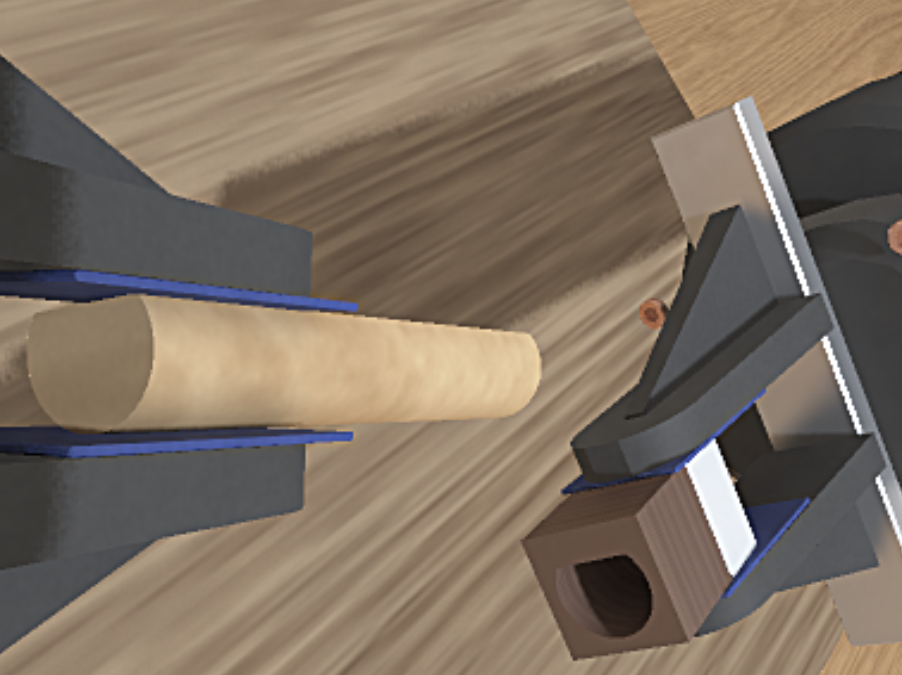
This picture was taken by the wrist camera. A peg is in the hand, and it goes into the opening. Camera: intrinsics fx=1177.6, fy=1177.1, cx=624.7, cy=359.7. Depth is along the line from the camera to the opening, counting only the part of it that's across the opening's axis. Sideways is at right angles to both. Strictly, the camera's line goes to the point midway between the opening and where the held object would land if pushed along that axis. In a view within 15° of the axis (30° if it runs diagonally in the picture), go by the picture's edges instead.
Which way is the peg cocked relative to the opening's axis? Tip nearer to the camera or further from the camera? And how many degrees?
further, 16°
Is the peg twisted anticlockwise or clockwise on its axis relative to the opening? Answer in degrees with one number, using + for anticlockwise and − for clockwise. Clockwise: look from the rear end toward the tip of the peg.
-9
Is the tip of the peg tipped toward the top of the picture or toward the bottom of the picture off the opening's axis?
down
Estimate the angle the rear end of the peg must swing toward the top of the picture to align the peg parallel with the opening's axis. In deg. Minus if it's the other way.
-14
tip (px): (495, 367)
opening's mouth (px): (603, 590)
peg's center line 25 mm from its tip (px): (351, 361)
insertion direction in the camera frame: [0.41, -0.32, 0.85]
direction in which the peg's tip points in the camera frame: [0.38, 0.03, 0.93]
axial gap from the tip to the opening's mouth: 3.5 mm
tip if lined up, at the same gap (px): (589, 606)
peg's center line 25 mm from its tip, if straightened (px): (346, 465)
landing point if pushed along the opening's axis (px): (512, 356)
